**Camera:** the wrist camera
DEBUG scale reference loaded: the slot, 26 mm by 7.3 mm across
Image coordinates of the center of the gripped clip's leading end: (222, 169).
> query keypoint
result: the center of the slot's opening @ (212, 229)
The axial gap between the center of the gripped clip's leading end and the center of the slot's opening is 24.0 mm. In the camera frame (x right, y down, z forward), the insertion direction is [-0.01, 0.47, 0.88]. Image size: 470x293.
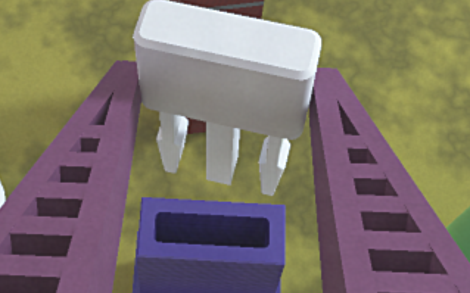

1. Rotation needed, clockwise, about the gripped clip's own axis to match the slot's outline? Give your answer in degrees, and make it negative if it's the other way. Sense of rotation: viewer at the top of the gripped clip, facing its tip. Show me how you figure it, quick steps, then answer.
Across its tip, its midline runs from (168, 156) to (276, 181)
Matched to the slot, that would run from (166, 166) to (277, 171)
So it's rolled about 12° clockwise
Final answer: -12
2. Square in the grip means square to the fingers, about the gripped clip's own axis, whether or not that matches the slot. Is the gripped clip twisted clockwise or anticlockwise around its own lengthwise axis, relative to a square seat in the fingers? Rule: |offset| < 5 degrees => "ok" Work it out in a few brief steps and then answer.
Across its tip, its midline runs from (168, 156) to (276, 181)
Square in the fingers, that would run from (166, 166) to (277, 171)
So it's rolled about 12° clockwise
Final answer: Clockwise
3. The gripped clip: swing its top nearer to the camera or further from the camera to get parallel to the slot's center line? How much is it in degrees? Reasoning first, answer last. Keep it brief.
If it were straight, the gripped clip would be seen about 25° from end-on
It's seen about 26° from end-on
Its top leans 26 - 25 = 1° further from the camera, so its tip points nearer to the camera
Final answer: Nearer, 1 degree
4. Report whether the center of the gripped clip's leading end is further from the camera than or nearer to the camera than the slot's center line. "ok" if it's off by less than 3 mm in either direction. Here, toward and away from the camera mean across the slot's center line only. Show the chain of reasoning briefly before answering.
Tip at (222, 169), slot at (212, 229)
Gap along the axis ≈ 24.0 mm
Pushed straight in, it lands at (216, 212)
Its miss has a component of 17.4 px further from the camera
Scale that way ≈ 4.14 px/mm
Offset = 17.4 / 4.14 = 4.2 mm
Final answer: Further
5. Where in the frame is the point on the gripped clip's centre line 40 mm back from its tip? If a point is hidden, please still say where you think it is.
(226, 64)
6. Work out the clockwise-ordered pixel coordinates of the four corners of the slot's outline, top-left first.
(155, 211), (269, 217), (269, 248), (153, 242)
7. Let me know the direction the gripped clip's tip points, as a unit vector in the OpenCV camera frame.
[0.02, 0.49, 0.87]
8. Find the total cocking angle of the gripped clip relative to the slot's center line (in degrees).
2 degrees
